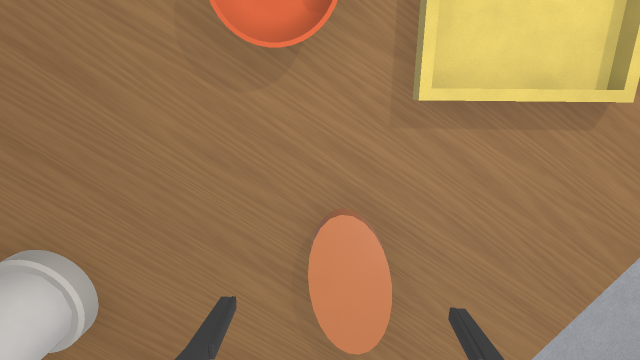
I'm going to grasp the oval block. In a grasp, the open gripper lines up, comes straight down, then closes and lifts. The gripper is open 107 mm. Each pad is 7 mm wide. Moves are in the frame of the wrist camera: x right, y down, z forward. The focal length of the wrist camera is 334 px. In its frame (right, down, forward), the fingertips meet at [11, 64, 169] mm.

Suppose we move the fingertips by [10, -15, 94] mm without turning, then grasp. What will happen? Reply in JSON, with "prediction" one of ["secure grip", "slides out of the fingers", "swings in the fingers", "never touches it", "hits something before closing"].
{"prediction": "secure grip"}

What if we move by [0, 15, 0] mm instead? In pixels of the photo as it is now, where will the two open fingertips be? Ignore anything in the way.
[236, 331] and [448, 342]

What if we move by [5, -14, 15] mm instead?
[252, 266] and [447, 276]

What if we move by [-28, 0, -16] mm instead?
[167, 314] and [400, 326]

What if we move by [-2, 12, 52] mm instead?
[252, 290] and [414, 299]

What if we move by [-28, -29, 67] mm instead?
[220, 227] and [372, 234]

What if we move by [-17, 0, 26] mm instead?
[217, 285] and [401, 295]

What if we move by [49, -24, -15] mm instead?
[333, 262] and [567, 273]

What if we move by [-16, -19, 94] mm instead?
[245, 235] and [381, 241]
